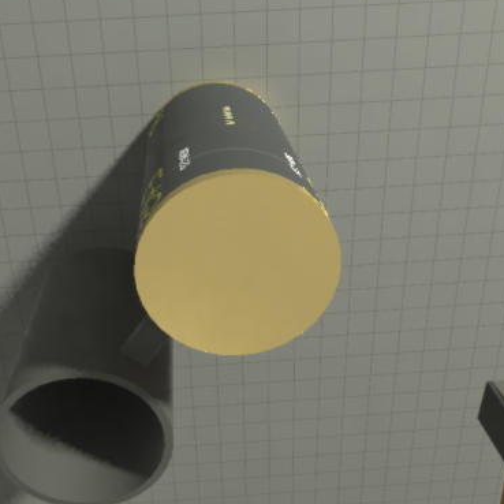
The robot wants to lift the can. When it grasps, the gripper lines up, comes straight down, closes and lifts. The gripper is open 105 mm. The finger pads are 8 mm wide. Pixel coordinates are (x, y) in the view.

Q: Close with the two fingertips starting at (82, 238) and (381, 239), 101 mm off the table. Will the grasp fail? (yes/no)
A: no
